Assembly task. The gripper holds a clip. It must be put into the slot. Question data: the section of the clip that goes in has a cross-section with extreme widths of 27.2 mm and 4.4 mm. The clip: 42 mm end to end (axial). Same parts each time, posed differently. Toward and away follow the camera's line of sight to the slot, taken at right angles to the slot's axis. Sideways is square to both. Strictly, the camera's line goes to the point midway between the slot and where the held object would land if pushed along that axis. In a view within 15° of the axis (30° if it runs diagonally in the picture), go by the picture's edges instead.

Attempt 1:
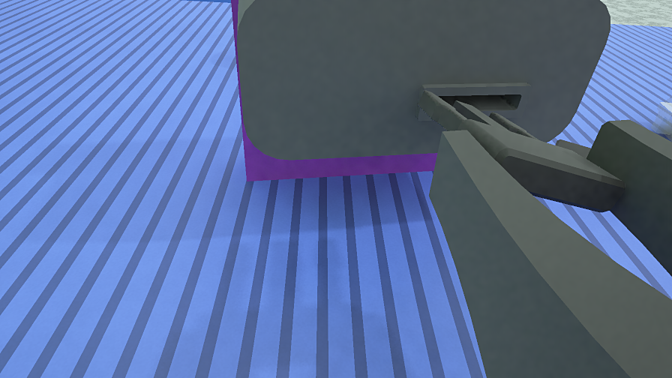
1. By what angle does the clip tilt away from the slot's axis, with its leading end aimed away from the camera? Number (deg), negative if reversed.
4

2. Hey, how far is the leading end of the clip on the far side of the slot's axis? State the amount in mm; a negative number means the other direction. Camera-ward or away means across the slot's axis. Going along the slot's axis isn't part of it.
-5.3

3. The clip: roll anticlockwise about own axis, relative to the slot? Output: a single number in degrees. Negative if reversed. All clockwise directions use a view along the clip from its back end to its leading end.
-17
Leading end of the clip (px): (459, 110)
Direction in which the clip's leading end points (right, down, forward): [-0.19, -0.49, 0.85]

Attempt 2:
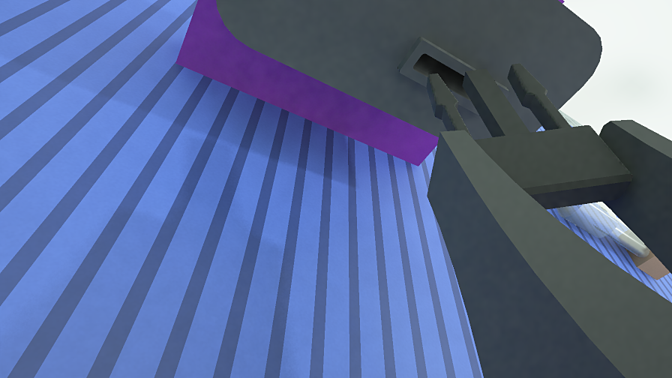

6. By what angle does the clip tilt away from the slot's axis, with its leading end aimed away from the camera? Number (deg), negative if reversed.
-4

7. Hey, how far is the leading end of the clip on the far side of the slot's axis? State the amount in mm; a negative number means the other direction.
-1.2

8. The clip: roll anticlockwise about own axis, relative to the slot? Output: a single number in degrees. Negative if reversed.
34
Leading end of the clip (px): (473, 76)
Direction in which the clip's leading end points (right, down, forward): [-0.13, -0.74, 0.66]

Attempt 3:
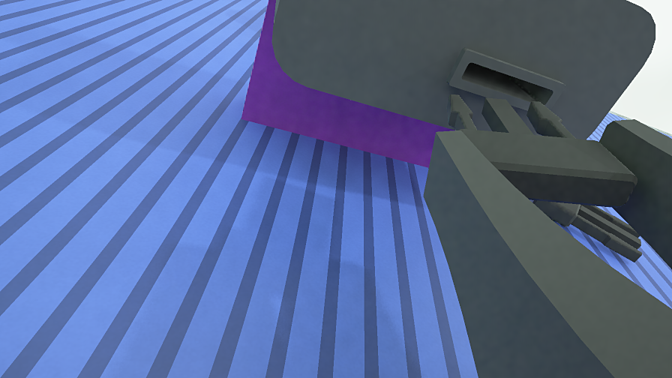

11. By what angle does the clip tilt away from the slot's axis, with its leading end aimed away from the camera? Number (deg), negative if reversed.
10

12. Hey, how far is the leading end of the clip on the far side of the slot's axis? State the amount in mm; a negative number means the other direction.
-1.0

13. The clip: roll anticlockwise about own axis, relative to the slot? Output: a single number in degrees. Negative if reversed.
16
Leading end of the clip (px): (493, 105)
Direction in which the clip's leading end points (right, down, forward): [0.08, -0.53, 0.85]

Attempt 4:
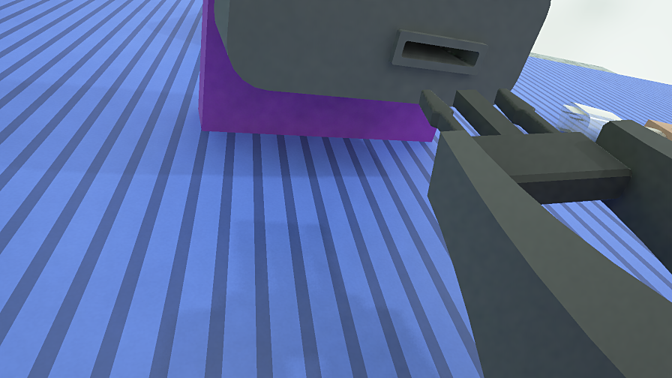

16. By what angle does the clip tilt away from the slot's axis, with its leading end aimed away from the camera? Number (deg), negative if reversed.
7

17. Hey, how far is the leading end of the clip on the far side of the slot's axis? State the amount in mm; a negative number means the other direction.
-4.0

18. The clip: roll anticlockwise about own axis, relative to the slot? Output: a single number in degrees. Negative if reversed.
10
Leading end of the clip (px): (463, 96)
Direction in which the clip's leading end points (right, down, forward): [-0.18, -0.59, 0.79]

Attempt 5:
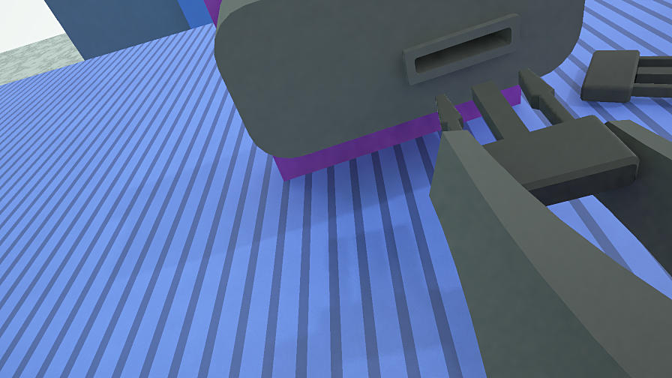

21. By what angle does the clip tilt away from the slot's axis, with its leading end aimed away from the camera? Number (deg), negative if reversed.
4

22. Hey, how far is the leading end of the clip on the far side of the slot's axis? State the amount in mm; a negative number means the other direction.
5.3

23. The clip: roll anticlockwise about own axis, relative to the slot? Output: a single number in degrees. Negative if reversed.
3
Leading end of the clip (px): (481, 89)
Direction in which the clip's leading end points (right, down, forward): [-0.04, -0.65, 0.76]

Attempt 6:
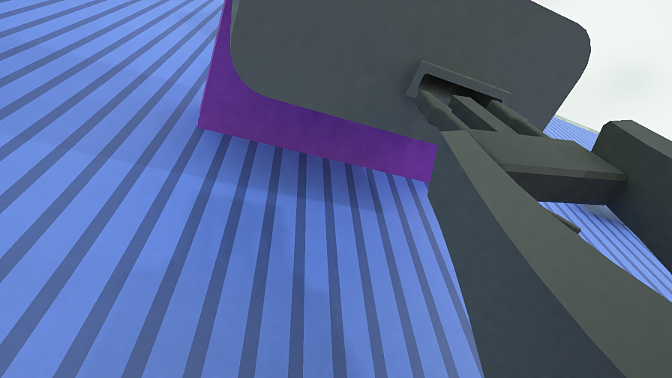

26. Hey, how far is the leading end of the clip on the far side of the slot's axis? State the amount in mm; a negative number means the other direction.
-4.4

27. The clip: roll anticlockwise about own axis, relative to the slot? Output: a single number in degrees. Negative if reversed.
9
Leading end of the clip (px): (457, 103)
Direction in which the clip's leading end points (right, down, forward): [-0.22, -0.54, 0.81]

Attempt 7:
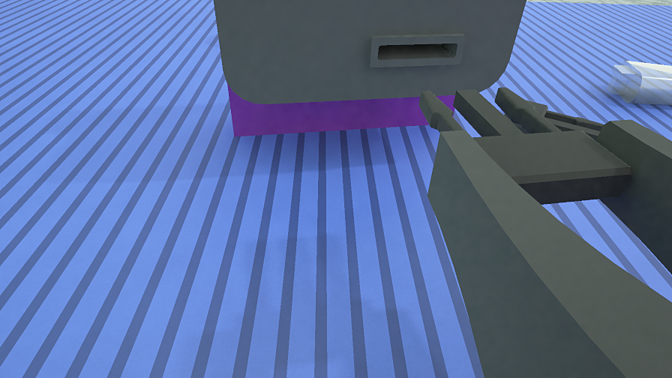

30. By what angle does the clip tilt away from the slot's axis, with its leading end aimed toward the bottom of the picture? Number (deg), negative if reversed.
0

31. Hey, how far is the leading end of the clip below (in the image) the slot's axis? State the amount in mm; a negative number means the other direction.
0.0

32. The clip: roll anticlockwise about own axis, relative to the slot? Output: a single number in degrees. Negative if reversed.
0
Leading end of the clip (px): (463, 96)
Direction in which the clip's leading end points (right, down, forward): [-0.18, -0.59, 0.79]

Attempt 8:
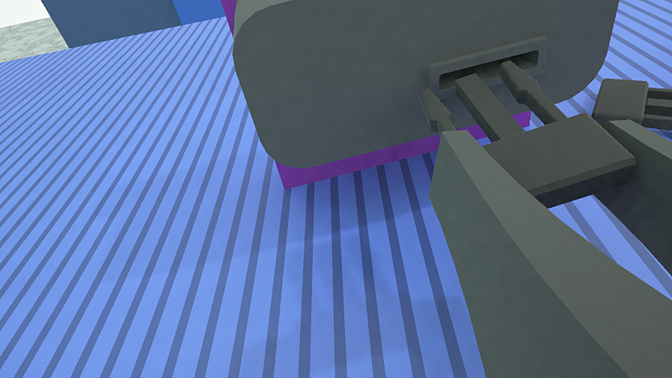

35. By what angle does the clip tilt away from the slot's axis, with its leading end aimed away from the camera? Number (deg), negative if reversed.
-5

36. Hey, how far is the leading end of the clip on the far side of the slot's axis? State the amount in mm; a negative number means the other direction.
-5.8

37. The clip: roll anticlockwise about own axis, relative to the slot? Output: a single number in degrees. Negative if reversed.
6
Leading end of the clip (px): (464, 82)
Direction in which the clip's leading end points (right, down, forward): [-0.19, -0.69, 0.70]
